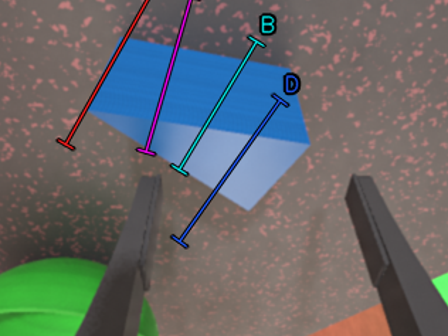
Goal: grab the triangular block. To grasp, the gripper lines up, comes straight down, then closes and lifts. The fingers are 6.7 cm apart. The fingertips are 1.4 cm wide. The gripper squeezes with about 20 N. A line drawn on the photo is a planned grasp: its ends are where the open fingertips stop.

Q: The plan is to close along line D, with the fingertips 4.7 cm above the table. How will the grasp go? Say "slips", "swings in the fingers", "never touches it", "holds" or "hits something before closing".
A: never touches it
